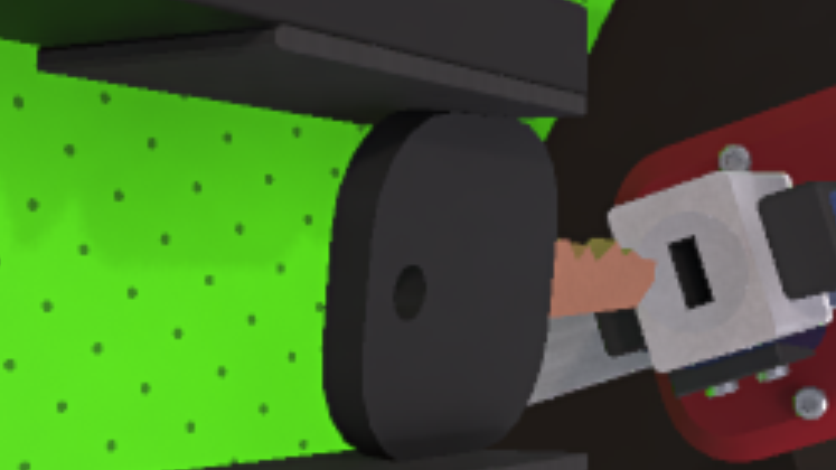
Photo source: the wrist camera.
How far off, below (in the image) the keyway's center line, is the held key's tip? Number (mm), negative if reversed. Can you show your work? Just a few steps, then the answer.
Tip at (643, 268), keyway at (690, 272)
Gap along the axis ≈ 18.3 mm
Pushed straight in, it lands at (706, 261)
Its miss has a component of 9.3 px toward the top of the picture
Scale that way ≈ 9.87 px/mm
Offset = 9.3 / 9.87 = 0.9 mm
Answer: -0.9

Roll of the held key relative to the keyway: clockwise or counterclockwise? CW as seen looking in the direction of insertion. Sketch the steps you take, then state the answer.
Across its tip, its midline runs from (642, 279) to (644, 258)
Matched to the keyway, that would run from (646, 278) to (640, 258)
So it's rolled about 24° clockwise
Answer: Clockwise

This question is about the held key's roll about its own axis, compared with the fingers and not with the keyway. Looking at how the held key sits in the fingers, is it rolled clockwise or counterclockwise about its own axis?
Clockwise

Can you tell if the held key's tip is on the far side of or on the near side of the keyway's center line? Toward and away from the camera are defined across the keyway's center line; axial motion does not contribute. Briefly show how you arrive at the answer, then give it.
Tip at (643, 268), keyway at (690, 272)
Gap along the axis ≈ 18.3 mm
Pushed straight in, it lands at (706, 261)
Its miss has a component of 17.0 px to the near side
Scale that way ≈ 9.35 px/mm
Offset = 17.0 / 9.35 = 1.8 mm
Answer: Near side

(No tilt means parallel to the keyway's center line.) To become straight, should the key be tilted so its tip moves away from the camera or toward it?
It should be tilted so its tip moves away from the camera.

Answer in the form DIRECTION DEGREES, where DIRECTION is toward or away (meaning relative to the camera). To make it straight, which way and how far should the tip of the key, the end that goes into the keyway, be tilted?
away 6
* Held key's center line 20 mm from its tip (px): (533, 277)
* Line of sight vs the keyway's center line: 19°
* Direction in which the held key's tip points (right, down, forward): [0.45, -0.05, 0.89]
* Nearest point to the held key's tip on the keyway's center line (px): (626, 281)
